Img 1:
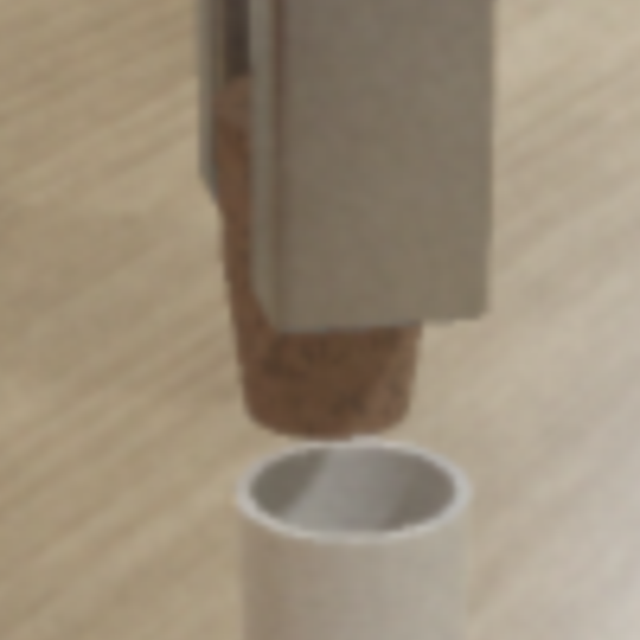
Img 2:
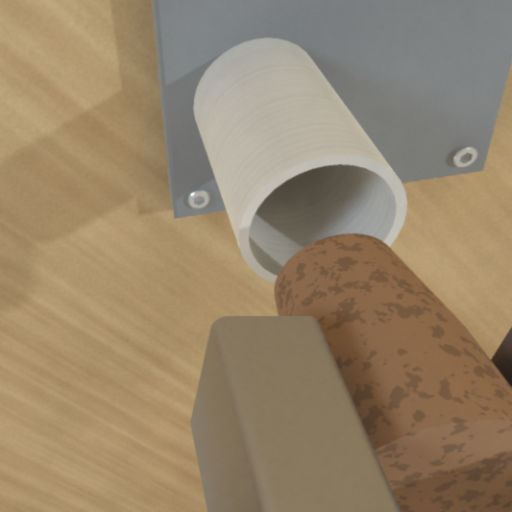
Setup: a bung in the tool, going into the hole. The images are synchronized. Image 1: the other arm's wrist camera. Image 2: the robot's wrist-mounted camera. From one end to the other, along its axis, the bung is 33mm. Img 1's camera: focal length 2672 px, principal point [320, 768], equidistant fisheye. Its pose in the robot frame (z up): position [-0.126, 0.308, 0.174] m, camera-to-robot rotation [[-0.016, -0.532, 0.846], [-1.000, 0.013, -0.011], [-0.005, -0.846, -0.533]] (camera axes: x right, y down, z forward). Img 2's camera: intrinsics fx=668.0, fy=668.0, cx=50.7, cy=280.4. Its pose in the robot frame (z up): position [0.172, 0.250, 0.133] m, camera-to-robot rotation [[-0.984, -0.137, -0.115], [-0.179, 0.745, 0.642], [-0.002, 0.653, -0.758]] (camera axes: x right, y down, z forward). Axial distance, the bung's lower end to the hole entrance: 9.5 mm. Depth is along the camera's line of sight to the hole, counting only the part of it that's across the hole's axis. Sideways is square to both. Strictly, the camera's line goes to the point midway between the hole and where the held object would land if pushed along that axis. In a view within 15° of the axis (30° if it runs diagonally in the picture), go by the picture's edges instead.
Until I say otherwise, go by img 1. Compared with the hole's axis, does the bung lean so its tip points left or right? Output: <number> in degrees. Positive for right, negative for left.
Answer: 0
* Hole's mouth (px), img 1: [352, 488]
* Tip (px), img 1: [327, 404]
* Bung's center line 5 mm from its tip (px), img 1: [327, 360]
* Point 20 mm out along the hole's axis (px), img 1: [353, 309]
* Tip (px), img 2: [334, 280]
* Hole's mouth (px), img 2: [321, 226]
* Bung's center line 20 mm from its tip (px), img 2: [391, 390]
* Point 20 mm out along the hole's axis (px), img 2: [369, 319]
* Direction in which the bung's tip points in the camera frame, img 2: [-0.02, -0.65, 0.76]
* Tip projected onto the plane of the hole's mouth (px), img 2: [314, 240]
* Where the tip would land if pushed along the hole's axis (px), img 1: [328, 489]
